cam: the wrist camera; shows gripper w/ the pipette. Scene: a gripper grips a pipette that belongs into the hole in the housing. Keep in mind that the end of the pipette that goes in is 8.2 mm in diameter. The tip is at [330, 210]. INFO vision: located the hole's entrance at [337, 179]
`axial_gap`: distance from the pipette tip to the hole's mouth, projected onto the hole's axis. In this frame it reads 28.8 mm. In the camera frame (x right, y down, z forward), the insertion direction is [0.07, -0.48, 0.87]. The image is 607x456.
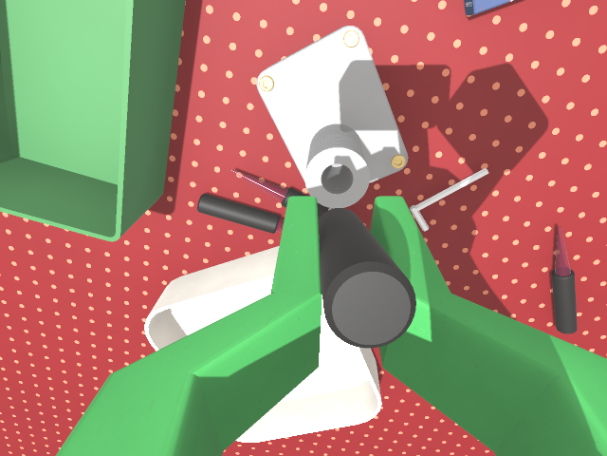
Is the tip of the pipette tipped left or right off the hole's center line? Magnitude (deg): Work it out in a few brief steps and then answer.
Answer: Tip at [330, 210]
50 mm back along its center line: [345, 246]
If it were straight, that would be at [330, 306]
The difference has a component of 16.0 px right
At about 4.58 px/mm, that's 16.0 / 4.58 = 3.5 mm
Its rear end leans asin(3.5 / 50) = 4° that way, so its tip points left
Answer: 4° left
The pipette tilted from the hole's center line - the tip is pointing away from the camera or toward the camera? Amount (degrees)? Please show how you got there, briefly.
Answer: Tip at [330, 210]
50 mm back along its center line: [345, 246]
If it were straight, that would be at [330, 306]
The difference has a component of 54.3 px toward the camera
At about 3.73 px/mm, that's 54.3 / 3.73 = 14.6 mm
Its rear end leans asin(14.6 / 50) = 17° that way, so its tip points away from the camera
Answer: 17° away
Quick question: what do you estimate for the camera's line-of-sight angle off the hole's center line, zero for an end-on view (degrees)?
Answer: 21
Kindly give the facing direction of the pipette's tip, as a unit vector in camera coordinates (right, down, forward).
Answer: [0.01, -0.20, 0.98]
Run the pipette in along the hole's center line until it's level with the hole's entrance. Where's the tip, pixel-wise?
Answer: [330, 179]
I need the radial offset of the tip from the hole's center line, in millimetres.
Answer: 2.7
